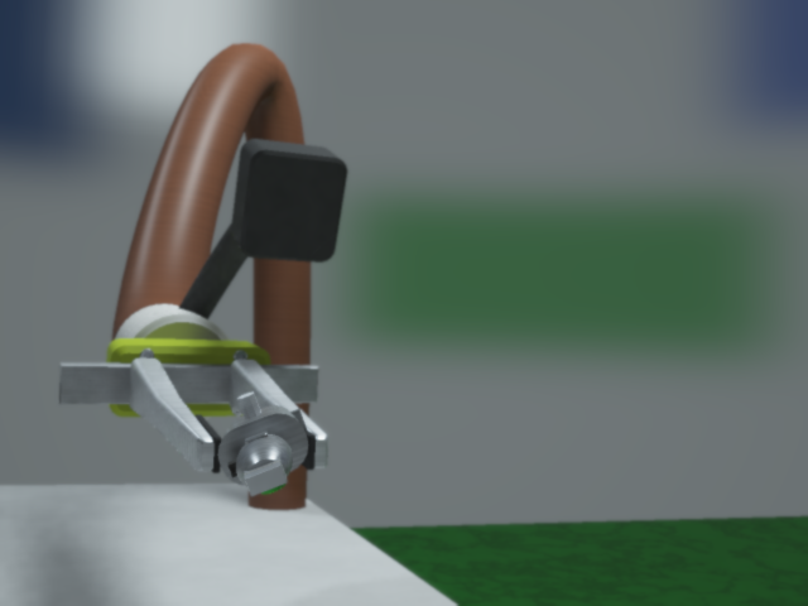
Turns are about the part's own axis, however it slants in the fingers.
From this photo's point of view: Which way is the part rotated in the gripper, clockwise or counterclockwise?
Counterclockwise
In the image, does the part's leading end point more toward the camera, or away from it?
Toward
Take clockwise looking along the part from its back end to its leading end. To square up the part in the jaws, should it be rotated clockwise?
No
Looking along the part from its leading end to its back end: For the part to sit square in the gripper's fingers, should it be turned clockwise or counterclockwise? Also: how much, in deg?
23° clockwise
